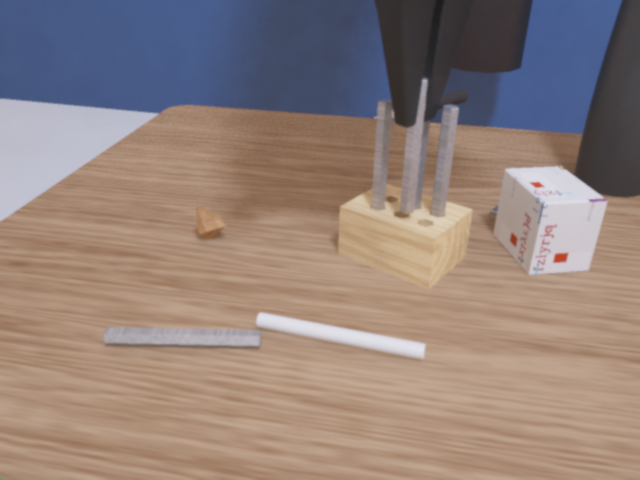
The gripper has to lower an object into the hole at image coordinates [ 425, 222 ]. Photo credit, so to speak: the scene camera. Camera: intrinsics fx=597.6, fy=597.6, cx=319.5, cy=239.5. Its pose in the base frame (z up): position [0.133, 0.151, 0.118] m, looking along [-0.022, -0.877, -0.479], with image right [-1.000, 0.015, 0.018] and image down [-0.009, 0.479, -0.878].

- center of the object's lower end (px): x=406, y=210
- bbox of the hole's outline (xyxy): [417, 218, 433, 226]
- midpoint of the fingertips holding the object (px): x=415, y=122
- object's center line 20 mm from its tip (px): x=412, y=158
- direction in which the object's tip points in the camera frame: [-0.02, 0.88, 0.48]
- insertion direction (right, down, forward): [-0.02, 0.88, 0.48]
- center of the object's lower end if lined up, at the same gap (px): x=426, y=214
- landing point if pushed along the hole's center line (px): x=406, y=219
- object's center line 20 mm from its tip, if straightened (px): x=412, y=158
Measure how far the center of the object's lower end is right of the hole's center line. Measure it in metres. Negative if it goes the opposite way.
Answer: -0.0070
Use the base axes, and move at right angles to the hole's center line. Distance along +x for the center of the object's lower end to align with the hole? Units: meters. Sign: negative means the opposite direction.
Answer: -0.0066
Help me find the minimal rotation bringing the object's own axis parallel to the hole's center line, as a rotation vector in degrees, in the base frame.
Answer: [0, 0, 0]
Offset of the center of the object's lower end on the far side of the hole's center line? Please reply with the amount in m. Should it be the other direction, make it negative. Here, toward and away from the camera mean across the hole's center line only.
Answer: 0.0013
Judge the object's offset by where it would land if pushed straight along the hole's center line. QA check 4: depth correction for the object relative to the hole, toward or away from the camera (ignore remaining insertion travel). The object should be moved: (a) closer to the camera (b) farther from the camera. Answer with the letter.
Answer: a
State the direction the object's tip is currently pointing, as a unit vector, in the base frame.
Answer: [0.00, 0.00, -1.00]
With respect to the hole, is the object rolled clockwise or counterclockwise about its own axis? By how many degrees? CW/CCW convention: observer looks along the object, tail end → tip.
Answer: Hard to tell from this view: somewhere between 17° clockwise and 12° counterclockwise. A closer look or another angle would help.
